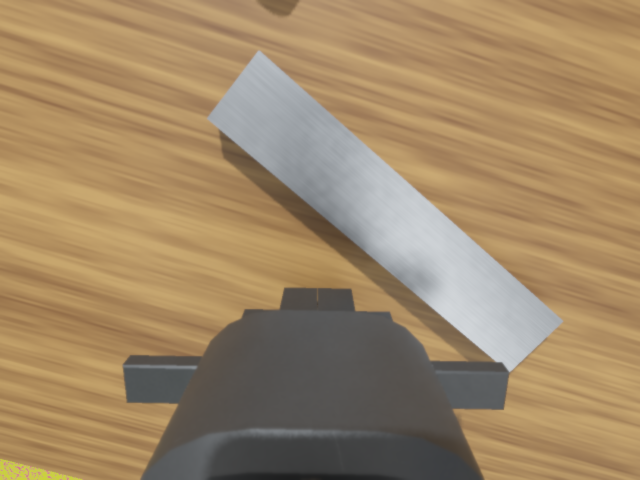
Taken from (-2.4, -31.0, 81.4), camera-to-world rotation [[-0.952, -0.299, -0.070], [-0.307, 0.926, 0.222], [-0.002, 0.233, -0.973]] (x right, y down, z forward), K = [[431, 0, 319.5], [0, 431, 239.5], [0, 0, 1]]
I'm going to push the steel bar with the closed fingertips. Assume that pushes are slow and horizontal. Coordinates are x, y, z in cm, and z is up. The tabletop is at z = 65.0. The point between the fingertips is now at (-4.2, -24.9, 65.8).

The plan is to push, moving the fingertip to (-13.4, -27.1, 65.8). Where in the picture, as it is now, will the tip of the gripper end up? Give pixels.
(559, 325)

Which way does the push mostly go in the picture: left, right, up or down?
right

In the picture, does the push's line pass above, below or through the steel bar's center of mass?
Below it

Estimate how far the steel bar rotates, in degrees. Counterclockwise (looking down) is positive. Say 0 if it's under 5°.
18

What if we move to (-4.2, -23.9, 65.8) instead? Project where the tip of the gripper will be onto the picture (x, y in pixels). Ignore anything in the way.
(309, 329)
